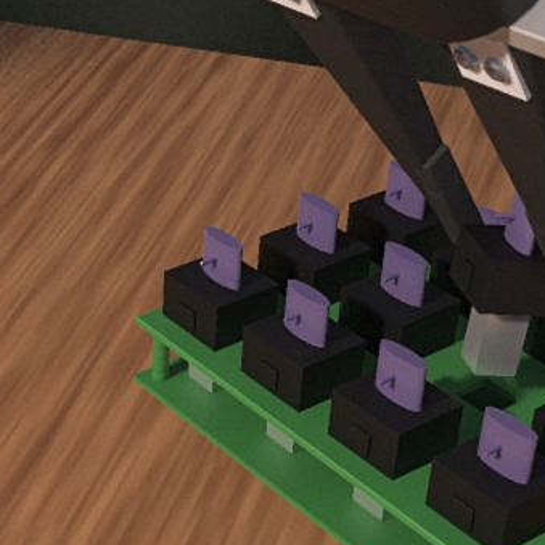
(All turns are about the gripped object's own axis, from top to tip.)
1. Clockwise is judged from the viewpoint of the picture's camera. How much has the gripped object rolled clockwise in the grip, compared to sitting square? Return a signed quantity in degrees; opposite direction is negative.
29
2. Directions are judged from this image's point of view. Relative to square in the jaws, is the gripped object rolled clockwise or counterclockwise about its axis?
clockwise
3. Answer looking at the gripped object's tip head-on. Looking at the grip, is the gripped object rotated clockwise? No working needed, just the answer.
no
